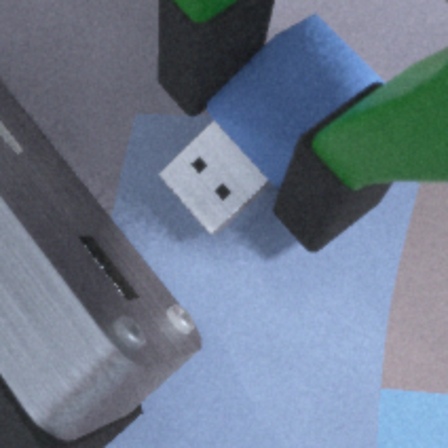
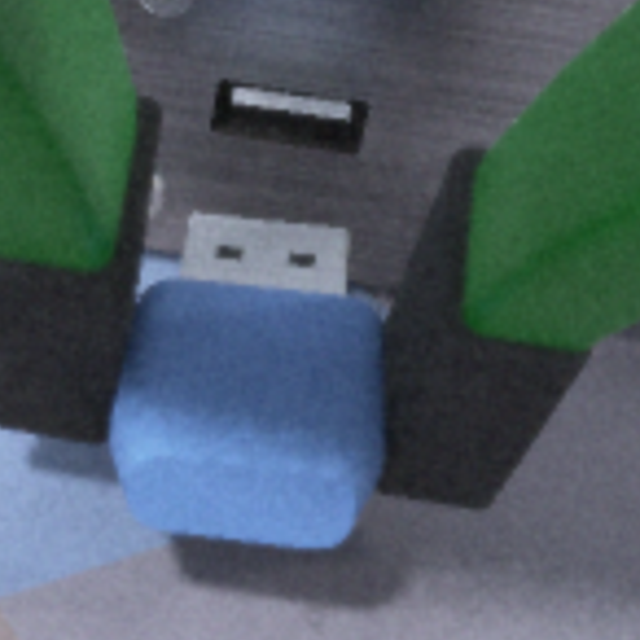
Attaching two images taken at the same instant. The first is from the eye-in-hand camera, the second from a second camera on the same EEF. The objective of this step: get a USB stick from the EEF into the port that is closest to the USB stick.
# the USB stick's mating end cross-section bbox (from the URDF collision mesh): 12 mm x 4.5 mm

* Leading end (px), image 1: [188, 204]
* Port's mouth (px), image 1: [108, 266]
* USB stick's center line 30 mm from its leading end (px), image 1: [337, 61]
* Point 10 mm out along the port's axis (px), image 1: [154, 222]
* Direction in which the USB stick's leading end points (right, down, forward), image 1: [-0.69, 0.68, 0.25]
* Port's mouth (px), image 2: [289, 117]
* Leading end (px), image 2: [266, 244]
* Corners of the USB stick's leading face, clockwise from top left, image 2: [190, 211], [348, 227], [341, 278], [185, 261]
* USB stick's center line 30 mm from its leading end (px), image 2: [242, 477]
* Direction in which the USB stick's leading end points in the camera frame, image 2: [0.18, -0.56, 0.81]
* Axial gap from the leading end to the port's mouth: 14.7 mm
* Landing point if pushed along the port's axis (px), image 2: [273, 157]
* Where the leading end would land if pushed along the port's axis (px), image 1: [121, 268]

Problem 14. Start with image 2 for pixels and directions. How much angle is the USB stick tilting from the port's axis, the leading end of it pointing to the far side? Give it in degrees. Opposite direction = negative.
0

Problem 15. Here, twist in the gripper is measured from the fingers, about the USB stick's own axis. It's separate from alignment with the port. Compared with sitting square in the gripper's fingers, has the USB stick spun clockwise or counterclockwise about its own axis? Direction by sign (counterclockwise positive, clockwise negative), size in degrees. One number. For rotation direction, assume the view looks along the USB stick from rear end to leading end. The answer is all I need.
4

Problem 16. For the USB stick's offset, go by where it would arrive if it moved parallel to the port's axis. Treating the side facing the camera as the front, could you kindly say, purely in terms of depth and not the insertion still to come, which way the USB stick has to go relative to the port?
Toward the front

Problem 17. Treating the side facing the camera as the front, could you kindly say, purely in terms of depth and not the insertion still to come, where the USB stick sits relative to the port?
Behind it

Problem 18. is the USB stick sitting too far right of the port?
no

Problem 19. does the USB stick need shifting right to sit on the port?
yes

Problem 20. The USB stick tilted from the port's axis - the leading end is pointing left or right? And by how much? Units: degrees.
0 deg
